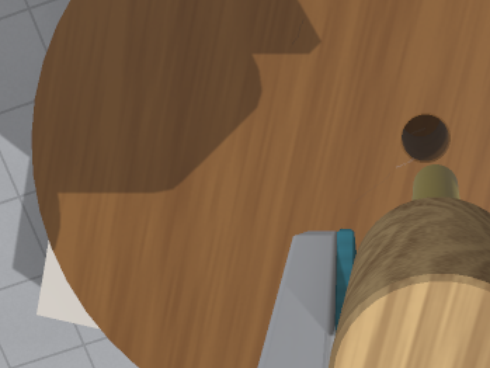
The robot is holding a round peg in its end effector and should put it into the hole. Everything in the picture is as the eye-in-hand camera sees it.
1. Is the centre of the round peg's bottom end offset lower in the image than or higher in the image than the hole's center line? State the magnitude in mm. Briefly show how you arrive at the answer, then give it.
Tip at (435, 186), hole at (425, 138)
Gap along the axis ≈ 39.5 mm
Pushed straight in, it lands at (425, 145)
Its miss has a component of 6.9 px down in the image
Scale that way ≈ 4.97 px/mm
Offset = 6.9 / 4.97 = 1.4 mm
Final answer: lower, 1.4 mm

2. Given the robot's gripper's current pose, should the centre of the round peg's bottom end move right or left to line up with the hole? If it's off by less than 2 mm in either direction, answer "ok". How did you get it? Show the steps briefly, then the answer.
Tip at (435, 186), hole at (425, 138)
Gap along the axis ≈ 39.5 mm
Pushed straight in, it lands at (425, 145)
Its miss has a component of 0.8 px right
Scale that way ≈ 5.02 px/mm
Offset = 0.8 / 5.02 = 0.2 mm
Final answer: ok

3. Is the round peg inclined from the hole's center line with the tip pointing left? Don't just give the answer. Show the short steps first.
Tip at (435, 186)
50 mm back along its center line: (438, 299)
If it were straight, that would be at (459, 286)
The difference has a component of 20.3 px left
At about 9.64 px/mm, that's 20.3 / 9.64 = 2.1 mm
Its back end leans asin(2.1 / 50) = 2° that way, so its tip points right
Final answer: no

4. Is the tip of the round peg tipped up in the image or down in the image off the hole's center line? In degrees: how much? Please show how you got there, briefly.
Tip at (435, 186)
50 mm back along its center line: (438, 299)
If it were straight, that would be at (459, 286)
The difference has a component of 13.6 px down in the image
At about 9.19 px/mm, that's 13.6 / 9.19 = 1.5 mm
Its back end leans asin(1.5 / 50) = 2° that way, so its tip points up in the image
Final answer: up, 2 deg
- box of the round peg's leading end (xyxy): [413, 164, 457, 207]
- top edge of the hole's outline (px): (425, 114)
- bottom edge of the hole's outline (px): (425, 161)
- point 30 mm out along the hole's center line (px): (432, 166)
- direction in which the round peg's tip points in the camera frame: [0.04, -0.25, 0.97]
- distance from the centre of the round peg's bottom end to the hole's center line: 1.4 mm
